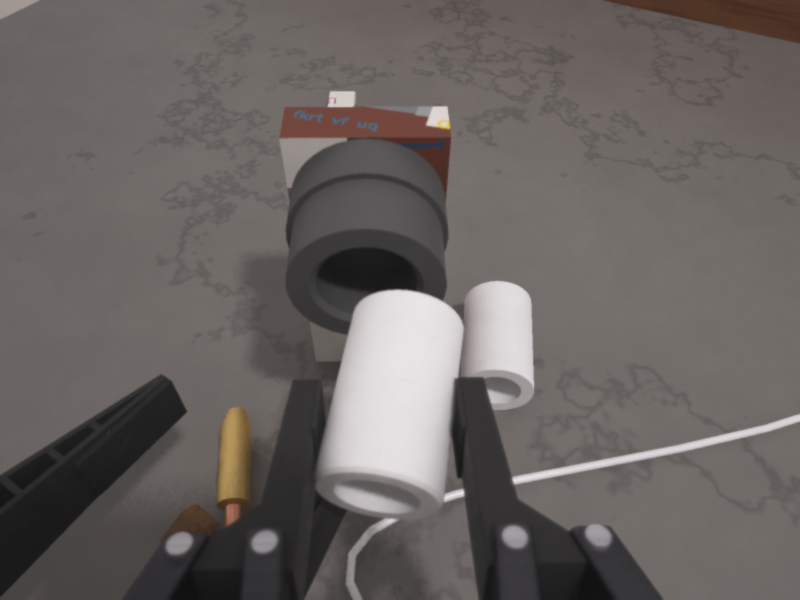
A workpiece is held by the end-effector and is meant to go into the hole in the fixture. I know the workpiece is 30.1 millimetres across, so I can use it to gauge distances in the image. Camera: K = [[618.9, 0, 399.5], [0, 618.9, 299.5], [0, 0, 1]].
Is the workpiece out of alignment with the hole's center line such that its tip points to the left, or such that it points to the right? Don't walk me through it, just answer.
Right
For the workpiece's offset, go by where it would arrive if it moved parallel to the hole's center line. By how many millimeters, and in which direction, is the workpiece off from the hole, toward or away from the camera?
6.5 mm toward the camera
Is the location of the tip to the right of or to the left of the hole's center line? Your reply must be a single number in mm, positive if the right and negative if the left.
11.7
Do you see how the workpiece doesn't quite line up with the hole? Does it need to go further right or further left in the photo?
It needs to go further left.
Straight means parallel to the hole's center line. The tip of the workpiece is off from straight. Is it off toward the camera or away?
toward
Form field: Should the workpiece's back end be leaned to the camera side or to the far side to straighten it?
The back end should be leaned 3.8° to the camera side.
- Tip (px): (408, 324)
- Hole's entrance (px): (366, 288)
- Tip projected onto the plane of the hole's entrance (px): (406, 272)
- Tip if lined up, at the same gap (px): (365, 339)
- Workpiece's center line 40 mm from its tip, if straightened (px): (413, 461)
